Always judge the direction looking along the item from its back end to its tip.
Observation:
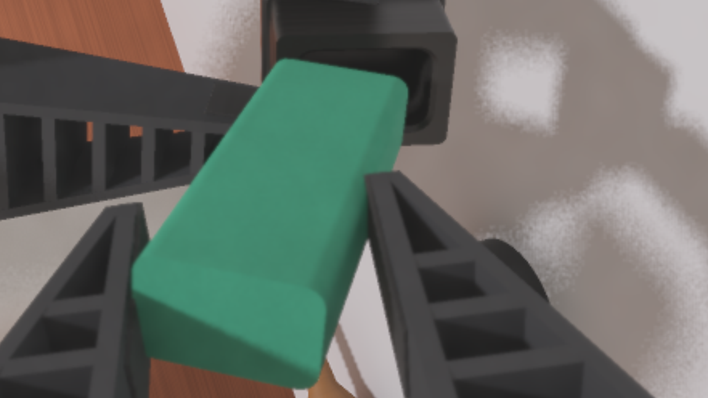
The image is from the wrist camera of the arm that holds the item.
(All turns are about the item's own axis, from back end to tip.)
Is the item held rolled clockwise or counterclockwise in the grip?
Clockwise
